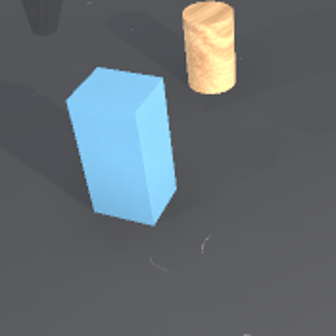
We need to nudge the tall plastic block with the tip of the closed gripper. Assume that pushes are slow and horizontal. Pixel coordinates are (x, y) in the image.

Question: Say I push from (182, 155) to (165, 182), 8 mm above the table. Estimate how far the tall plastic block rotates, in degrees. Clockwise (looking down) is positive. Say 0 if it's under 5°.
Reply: 18
